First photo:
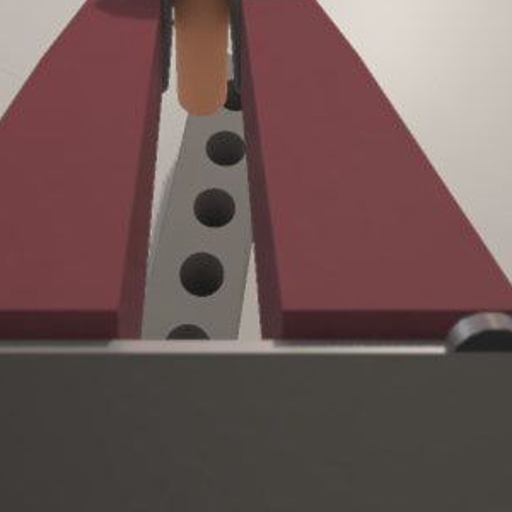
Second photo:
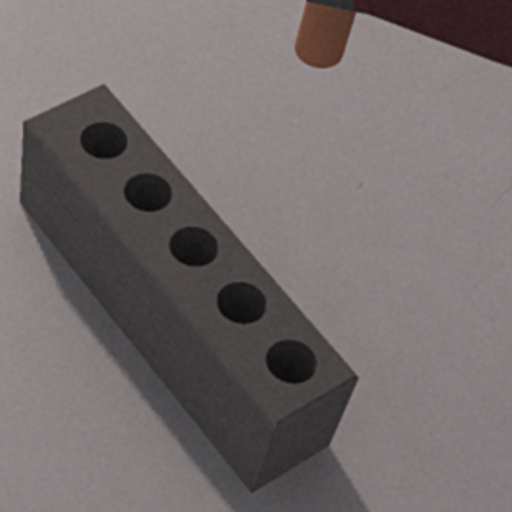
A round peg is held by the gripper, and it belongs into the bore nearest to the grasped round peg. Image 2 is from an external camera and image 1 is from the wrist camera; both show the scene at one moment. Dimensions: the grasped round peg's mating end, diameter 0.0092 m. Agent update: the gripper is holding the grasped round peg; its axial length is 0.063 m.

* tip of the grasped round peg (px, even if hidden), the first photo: (201, 98)
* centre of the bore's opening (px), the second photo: (241, 302)
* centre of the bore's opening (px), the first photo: (201, 274)
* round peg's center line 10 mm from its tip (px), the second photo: (328, 15)
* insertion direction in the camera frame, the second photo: [-0.08, 0.51, 0.86]
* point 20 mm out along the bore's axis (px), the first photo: (201, 241)
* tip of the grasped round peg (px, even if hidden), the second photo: (317, 53)
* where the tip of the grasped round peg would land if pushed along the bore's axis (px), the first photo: (202, 278)
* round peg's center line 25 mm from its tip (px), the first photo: (201, 13)
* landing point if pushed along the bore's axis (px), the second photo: (245, 306)
